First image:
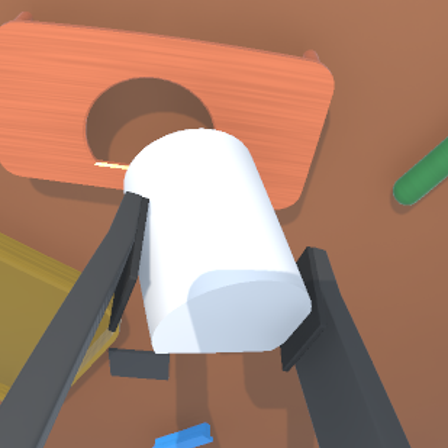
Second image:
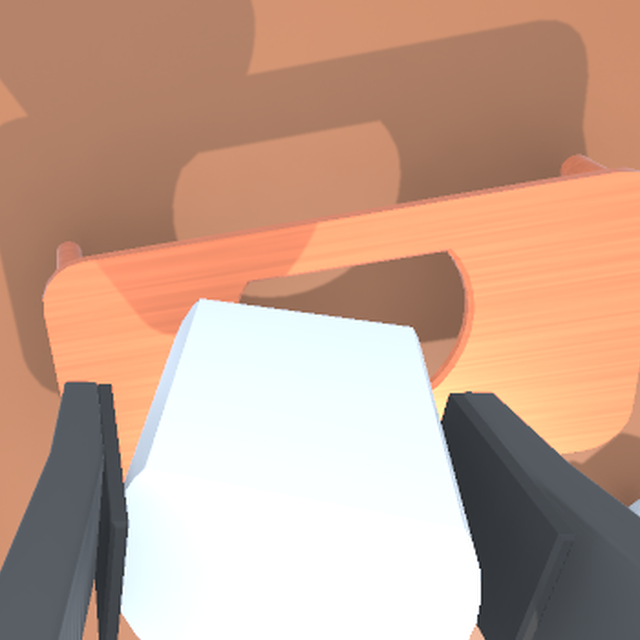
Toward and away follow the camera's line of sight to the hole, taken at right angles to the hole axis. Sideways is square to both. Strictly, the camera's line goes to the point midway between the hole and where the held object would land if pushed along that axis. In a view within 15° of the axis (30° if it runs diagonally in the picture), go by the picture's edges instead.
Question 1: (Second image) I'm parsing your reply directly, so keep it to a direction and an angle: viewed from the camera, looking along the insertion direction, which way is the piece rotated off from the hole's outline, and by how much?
clockwise 12°
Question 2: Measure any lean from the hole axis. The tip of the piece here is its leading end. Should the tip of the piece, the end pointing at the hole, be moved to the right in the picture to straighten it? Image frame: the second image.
No
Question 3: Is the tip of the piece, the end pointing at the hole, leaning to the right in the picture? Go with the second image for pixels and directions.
Yes
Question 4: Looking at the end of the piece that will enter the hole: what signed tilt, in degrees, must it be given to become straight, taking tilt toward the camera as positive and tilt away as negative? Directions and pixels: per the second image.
12°
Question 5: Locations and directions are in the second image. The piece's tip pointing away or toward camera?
away
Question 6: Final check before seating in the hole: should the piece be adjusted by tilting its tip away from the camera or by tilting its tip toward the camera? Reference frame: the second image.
It should be adjusted by tilting its tip 12° toward the camera.
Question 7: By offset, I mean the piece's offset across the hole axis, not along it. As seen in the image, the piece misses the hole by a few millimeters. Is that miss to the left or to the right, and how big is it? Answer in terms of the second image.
To the left, 12 mm
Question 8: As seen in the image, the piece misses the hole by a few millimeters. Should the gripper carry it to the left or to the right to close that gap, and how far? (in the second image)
To the right, 12 mm
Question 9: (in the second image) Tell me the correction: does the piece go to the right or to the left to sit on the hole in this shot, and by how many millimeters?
To the right, 12 millimeters
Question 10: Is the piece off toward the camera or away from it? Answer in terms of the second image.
toward
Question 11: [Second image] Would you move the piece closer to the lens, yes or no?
No
